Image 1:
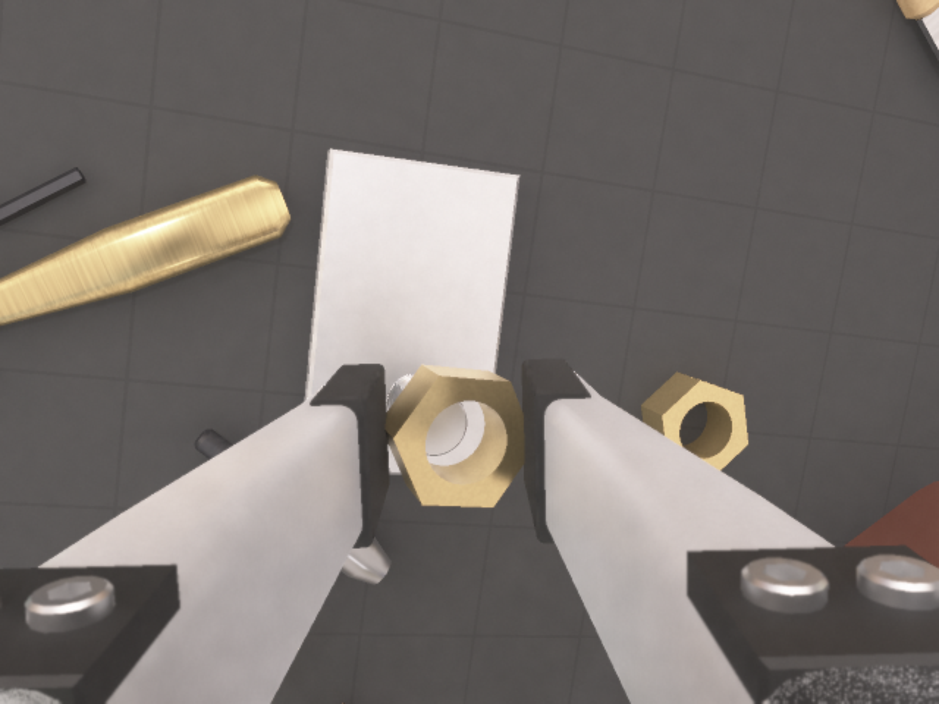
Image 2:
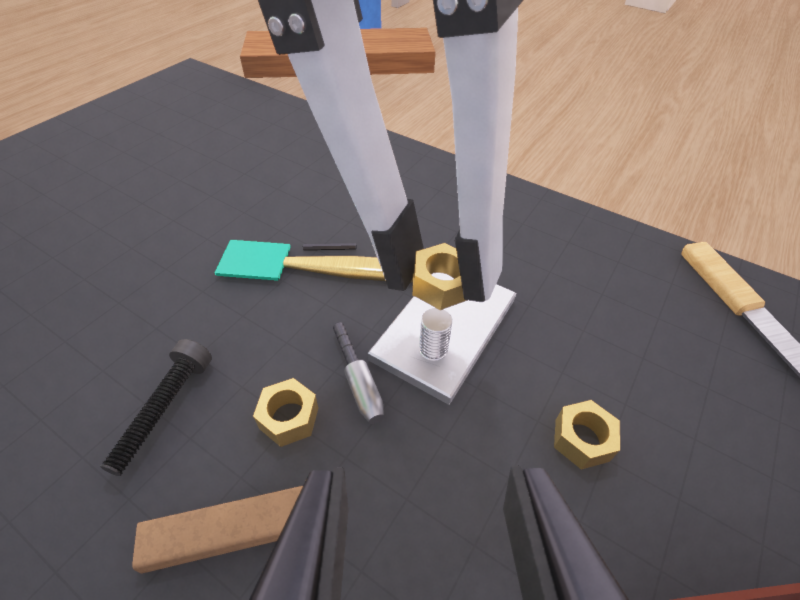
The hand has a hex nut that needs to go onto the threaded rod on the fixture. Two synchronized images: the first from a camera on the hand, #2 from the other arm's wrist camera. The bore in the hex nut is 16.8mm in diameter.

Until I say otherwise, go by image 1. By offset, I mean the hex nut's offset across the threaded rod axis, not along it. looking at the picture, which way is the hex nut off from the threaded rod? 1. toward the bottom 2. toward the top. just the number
2
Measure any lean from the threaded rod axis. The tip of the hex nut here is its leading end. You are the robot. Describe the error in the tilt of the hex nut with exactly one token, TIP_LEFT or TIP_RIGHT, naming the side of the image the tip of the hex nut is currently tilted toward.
TIP_LEFT
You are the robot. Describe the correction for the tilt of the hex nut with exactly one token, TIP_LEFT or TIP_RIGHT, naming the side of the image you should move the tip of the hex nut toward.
TIP_RIGHT
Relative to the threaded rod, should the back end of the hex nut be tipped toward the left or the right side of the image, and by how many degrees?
Toward the left side, 3 degrees
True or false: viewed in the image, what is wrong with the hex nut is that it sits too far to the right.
False
